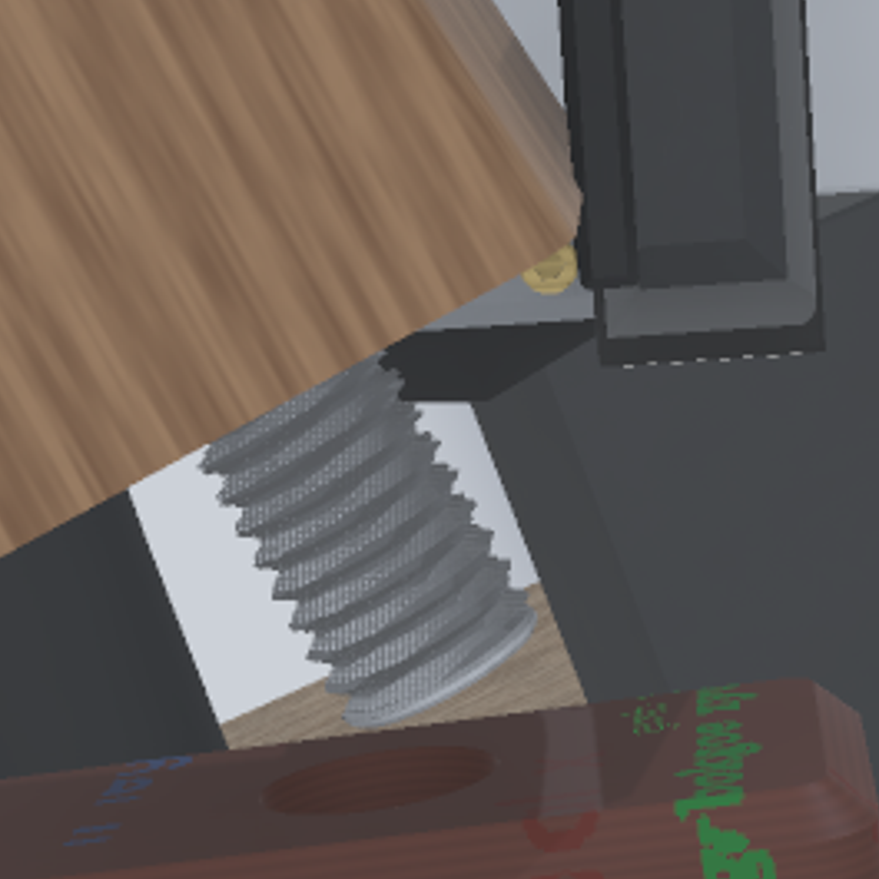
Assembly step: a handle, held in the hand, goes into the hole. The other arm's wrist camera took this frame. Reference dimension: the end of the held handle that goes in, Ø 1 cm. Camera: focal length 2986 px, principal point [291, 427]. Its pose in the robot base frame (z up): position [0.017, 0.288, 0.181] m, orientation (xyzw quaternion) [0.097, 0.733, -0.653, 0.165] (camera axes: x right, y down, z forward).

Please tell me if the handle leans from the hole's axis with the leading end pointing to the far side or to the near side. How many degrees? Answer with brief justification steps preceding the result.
If it were straight, the handle would be seen about 78° from end-on
It's seen about 77° from end-on
Its back end leans 78 - 77 = 1° to the near side, so its leading end points to the far side
So: far side, 1°

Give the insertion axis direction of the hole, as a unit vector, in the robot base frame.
[0.21, 0.00, -0.98]

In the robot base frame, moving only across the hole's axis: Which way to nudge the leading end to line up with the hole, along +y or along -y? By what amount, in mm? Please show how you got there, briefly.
Move right ≈ -3.7 mm, along [-0.97, -0.07, -0.21]
Move to the far side ≈ 2.6 mm, along [0.07, -1.00, 0.02]
y: -3.7 × -0.07 + 2.6 × -1.0 = -2.3 mm
So: -y, 2.3 mm

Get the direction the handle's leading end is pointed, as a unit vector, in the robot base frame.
[-0.14, -0.05, -0.99]

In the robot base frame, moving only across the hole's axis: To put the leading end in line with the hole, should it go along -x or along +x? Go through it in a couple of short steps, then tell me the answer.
Move right ≈ -3.7 mm, along [-0.97, -0.07, -0.21]
Move to the far side ≈ 2.6 mm, along [0.07, -1.00, 0.02]
x: -3.7 × -0.97 + 2.6 × 0.07 = 3.8 mm
So: +x

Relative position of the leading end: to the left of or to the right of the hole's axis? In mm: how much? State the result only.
right, 3.7 mm

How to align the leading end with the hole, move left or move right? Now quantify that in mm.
left, 3.7 mm

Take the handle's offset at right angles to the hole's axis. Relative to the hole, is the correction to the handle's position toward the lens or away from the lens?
Away from the lens

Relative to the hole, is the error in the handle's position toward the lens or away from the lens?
Toward the lens

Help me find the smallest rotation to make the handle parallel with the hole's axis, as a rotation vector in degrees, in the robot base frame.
[3, -20, 1]

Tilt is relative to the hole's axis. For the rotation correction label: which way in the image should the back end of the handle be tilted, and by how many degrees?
Right, 20°

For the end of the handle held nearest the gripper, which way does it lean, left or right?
left
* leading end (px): [445, 673]
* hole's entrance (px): [378, 779]
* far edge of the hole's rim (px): [375, 751]
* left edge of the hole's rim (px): [258, 798]
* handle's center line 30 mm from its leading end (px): [101, 78]
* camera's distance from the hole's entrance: 13.6 cm
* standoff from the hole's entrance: 4.9 mm
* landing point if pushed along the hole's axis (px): [462, 779]
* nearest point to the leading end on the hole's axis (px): [361, 674]
